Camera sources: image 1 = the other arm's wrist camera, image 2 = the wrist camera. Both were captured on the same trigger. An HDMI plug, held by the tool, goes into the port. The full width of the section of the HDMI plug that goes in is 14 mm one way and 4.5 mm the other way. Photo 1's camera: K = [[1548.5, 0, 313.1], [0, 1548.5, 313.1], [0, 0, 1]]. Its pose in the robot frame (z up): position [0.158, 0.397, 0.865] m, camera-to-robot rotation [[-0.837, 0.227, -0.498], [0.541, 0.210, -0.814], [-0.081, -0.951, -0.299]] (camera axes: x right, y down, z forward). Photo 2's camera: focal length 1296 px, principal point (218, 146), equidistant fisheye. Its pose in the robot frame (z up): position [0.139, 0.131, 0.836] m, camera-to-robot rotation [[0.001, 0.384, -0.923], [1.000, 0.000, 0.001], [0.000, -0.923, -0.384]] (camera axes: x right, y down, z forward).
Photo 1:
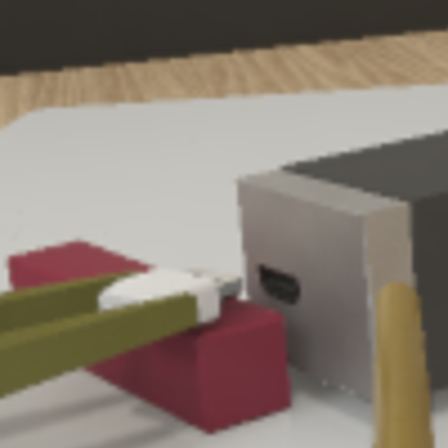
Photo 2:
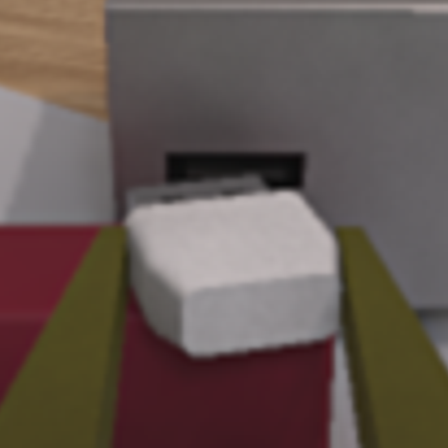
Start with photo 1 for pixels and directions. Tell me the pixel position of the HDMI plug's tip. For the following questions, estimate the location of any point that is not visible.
(221, 282)
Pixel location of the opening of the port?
(279, 285)
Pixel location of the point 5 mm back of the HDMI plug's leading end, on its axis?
(203, 288)
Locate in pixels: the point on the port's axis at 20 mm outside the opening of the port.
(194, 307)
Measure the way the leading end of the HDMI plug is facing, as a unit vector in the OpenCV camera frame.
[0.68, -0.24, 0.70]
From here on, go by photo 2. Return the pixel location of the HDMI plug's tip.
(193, 201)
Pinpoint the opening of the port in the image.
(235, 178)
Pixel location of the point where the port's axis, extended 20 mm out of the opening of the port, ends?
(238, 259)
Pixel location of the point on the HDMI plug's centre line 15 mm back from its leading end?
(229, 261)
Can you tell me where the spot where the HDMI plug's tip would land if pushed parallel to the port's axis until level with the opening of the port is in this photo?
(194, 160)
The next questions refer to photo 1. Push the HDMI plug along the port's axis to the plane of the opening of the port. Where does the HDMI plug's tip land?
(266, 271)
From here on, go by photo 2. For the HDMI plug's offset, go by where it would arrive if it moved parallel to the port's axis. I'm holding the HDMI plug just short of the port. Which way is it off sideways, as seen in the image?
Left.
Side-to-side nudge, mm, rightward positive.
4.7 mm
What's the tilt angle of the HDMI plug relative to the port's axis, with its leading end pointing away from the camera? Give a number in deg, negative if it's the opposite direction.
2
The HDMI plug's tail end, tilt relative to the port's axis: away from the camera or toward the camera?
Toward
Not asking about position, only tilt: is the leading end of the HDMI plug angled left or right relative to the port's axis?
Left
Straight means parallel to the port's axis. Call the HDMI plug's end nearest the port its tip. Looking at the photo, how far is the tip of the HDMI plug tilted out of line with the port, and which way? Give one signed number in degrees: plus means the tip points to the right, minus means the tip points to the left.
-15°
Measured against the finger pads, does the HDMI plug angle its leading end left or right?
Left
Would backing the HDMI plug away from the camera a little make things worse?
No
